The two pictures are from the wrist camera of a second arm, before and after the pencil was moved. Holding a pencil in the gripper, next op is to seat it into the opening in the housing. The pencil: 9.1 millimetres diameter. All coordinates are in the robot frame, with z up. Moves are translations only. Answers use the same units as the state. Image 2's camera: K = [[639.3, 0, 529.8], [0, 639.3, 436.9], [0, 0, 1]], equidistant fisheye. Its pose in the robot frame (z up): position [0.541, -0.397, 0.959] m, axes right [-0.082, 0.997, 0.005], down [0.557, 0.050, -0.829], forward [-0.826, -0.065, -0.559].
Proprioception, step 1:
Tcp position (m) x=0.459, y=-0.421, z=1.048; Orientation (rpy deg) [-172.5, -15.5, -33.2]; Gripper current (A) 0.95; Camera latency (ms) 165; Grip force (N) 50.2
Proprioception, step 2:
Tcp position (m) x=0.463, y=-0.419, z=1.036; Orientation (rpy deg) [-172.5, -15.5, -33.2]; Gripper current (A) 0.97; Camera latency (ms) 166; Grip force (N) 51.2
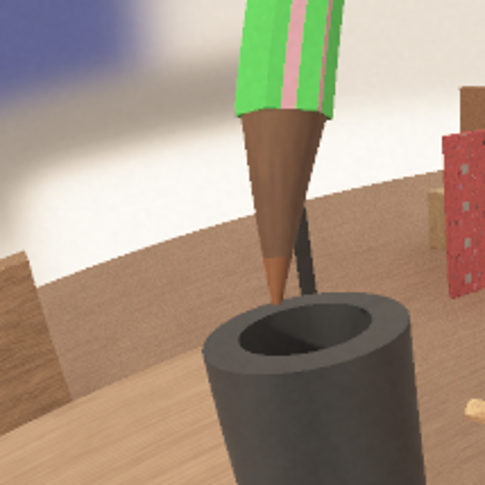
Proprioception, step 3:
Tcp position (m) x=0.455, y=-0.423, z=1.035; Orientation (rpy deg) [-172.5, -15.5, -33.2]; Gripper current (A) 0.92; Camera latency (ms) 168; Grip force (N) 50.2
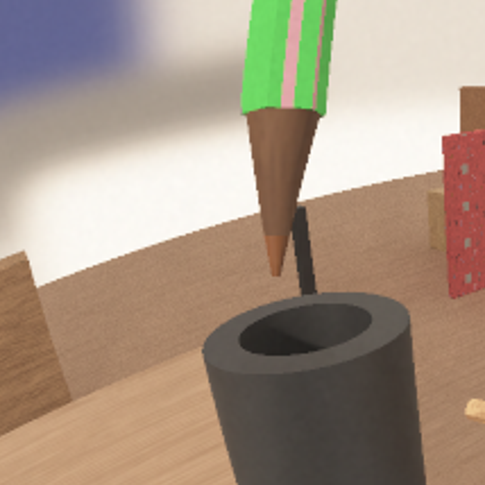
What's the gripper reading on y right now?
-0.423
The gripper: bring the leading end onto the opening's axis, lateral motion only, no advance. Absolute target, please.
x=0.457, y=-0.419, z=1.035
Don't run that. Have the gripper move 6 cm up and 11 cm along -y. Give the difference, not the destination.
x=0.000, y=-0.110, z=0.060
